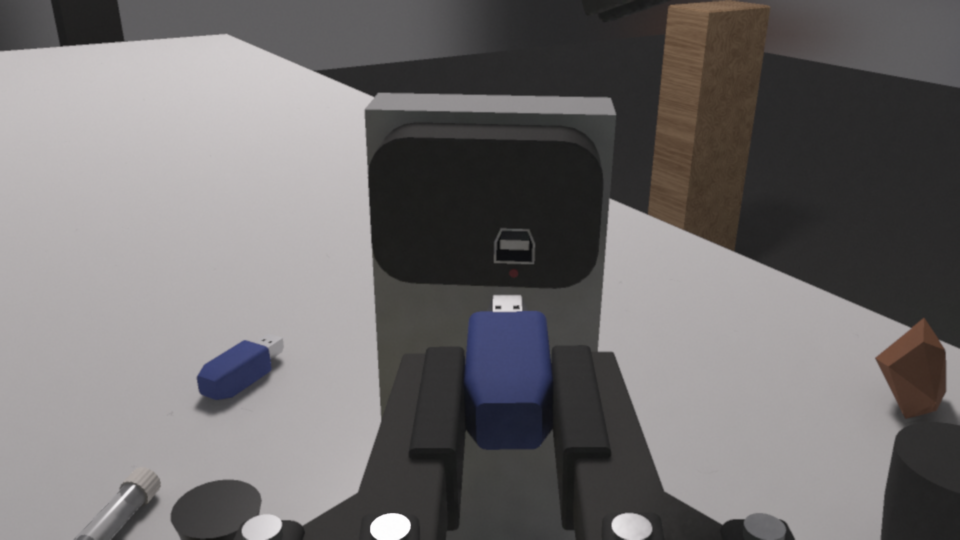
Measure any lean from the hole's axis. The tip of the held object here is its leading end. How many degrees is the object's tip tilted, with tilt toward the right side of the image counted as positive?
-3°
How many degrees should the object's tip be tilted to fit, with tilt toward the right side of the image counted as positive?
3°
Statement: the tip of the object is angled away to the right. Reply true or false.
false
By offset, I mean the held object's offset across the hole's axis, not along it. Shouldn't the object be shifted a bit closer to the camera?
Yes
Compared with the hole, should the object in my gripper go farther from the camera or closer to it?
It should go closer to the camera.
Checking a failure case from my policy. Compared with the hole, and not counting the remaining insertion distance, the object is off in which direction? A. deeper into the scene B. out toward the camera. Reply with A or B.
A
